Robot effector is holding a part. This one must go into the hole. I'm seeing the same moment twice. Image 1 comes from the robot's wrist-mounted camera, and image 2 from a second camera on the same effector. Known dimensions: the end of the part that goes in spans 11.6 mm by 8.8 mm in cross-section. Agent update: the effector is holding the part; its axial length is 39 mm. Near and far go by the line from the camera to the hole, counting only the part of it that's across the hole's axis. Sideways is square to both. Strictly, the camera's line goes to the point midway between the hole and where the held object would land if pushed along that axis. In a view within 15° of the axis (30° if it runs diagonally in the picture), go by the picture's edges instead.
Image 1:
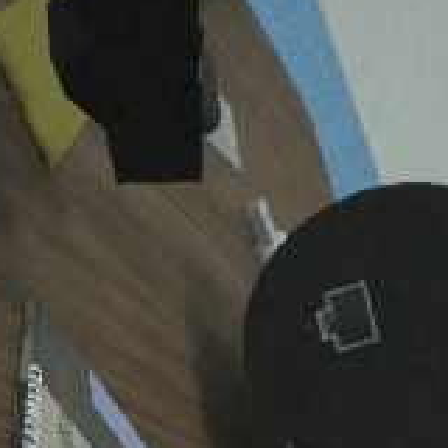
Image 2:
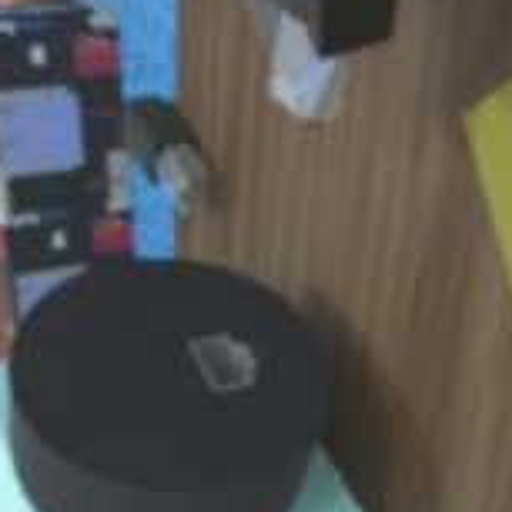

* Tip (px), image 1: [216, 146]
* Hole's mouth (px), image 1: [350, 316]
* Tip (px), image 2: [301, 106]
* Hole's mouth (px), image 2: [221, 362]
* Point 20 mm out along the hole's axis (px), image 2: [235, 287]
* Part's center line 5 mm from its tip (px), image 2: [307, 75]
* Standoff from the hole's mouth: 57.9 mm
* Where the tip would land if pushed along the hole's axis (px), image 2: [248, 356]
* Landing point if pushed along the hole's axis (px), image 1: [322, 324]
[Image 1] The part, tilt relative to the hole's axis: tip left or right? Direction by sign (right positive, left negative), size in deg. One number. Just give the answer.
+7.5
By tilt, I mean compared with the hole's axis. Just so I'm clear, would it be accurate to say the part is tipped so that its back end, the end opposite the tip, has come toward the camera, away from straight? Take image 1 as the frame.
Yes
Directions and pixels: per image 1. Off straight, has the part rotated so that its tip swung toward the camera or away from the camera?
Away from the camera
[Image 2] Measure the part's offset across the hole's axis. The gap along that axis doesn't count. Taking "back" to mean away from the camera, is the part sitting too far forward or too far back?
too far back
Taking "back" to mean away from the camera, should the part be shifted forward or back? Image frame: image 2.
forward
